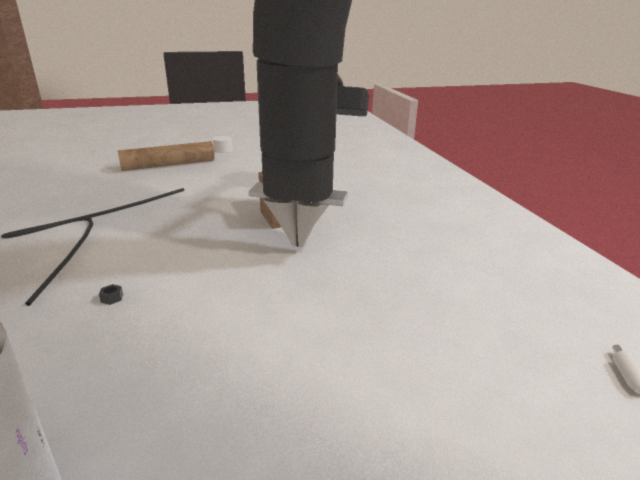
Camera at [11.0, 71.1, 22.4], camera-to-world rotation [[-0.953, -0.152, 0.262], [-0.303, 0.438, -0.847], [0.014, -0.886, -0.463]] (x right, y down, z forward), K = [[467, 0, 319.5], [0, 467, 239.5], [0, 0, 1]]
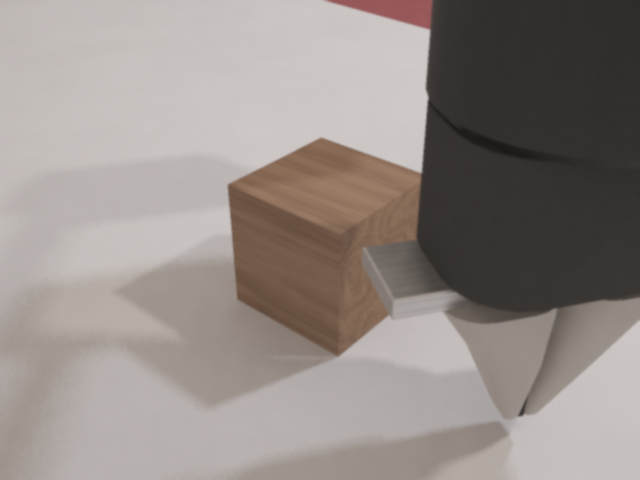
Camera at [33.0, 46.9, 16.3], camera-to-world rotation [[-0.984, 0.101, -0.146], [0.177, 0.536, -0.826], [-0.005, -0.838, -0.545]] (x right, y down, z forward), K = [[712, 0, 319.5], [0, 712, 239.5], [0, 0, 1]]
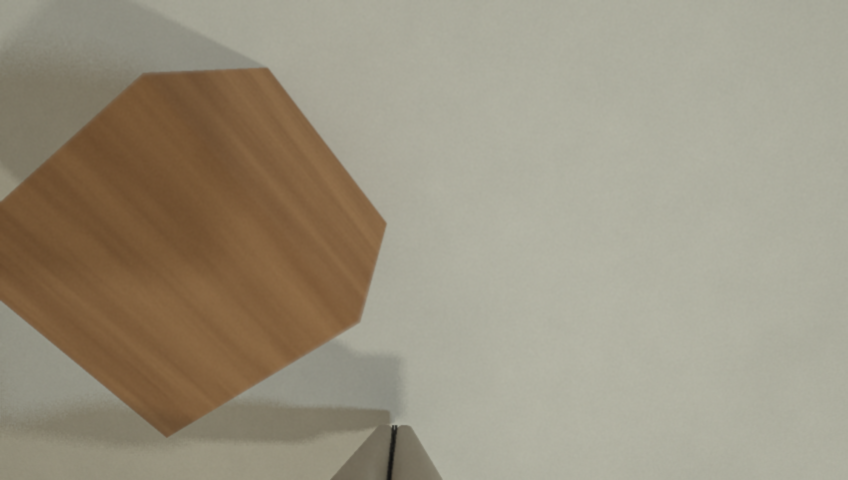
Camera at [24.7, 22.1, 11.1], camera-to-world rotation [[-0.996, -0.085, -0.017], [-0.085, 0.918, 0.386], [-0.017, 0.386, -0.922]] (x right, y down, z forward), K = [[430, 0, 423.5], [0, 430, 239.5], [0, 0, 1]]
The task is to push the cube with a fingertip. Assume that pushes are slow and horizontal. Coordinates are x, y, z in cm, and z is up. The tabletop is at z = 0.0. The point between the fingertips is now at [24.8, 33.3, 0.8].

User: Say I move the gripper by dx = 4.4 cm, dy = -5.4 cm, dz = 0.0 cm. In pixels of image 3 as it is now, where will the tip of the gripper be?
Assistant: [245, 273]

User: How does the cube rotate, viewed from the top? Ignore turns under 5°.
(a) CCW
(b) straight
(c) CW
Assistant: c
